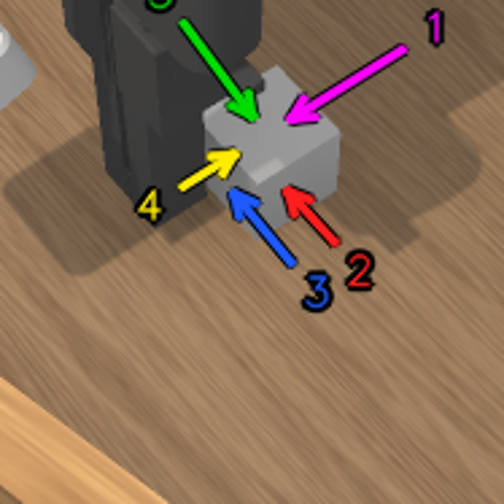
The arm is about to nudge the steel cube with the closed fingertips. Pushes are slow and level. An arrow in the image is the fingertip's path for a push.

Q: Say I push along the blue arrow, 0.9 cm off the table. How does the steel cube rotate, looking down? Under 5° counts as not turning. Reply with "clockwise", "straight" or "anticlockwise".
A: clockwise
